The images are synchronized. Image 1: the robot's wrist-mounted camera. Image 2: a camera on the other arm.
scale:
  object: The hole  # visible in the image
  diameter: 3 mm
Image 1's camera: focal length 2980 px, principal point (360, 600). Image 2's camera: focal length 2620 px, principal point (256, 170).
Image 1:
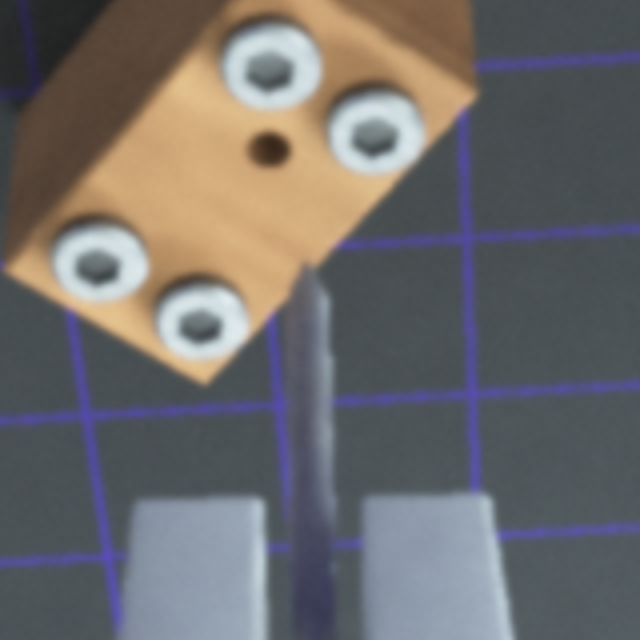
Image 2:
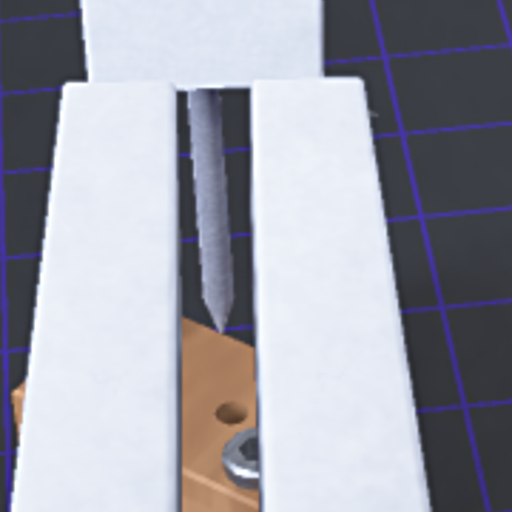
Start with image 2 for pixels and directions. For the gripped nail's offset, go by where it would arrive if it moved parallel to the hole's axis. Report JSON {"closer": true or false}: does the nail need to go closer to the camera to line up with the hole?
{"closer": false}
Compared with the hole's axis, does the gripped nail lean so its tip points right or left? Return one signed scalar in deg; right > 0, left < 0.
0
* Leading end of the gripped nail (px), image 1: (305, 262)
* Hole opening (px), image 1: (269, 149)
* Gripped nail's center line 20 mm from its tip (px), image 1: (310, 473)
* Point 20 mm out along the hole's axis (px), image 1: (269, 342)
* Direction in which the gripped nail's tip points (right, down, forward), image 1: [-0.03, -0.69, 0.72]
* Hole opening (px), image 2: (232, 413)
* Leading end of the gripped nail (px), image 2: (221, 331)
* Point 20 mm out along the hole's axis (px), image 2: (218, 240)
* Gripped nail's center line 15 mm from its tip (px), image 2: (211, 195)
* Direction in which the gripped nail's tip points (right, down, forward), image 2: [0.05, 0.79, 0.61]
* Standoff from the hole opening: 11.8 mm
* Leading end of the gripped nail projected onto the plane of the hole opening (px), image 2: (229, 430)
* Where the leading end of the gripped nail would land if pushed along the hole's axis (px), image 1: (303, 153)
